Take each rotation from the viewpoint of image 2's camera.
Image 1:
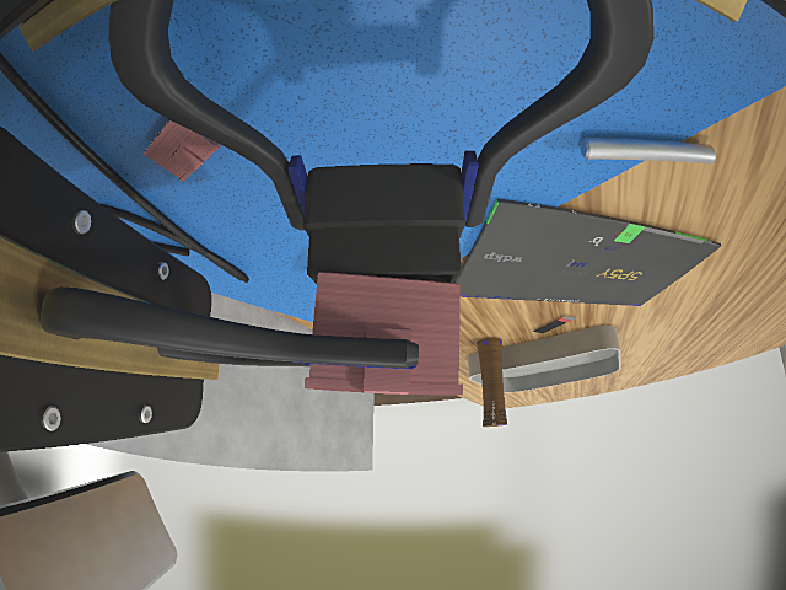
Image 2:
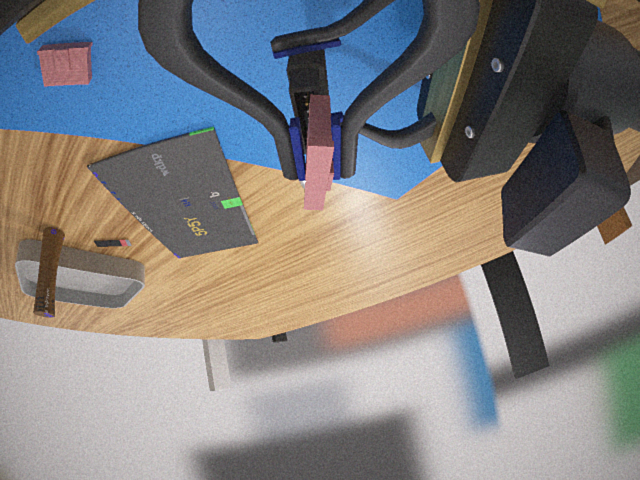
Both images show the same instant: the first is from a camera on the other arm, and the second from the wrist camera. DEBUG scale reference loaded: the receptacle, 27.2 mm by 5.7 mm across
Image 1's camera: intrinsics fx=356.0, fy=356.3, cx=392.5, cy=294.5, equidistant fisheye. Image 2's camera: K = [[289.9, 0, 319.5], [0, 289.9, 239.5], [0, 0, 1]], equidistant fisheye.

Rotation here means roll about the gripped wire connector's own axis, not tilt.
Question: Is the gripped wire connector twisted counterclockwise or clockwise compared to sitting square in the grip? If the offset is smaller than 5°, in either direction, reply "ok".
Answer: clockwise
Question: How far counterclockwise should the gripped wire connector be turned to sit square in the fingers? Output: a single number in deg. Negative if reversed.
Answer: +8
